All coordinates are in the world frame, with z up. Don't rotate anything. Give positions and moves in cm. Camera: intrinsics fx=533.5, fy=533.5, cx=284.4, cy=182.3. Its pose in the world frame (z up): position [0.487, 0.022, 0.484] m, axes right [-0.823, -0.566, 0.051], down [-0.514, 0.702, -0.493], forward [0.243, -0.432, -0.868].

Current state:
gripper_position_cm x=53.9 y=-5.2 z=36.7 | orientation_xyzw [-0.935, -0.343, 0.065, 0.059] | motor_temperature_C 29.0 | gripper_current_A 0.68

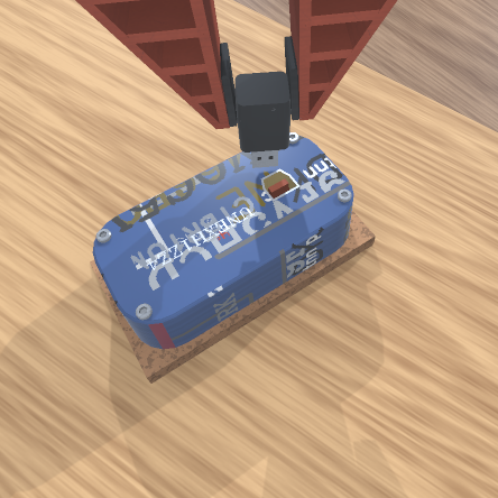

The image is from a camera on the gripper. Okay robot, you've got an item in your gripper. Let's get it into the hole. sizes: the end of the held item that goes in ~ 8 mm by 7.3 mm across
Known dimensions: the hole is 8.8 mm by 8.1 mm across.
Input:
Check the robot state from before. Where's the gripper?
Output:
x=53.9 y=-5.2 z=36.7

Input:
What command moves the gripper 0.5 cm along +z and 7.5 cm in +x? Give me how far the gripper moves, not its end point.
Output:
x=7.5 y=0.0 z=0.5
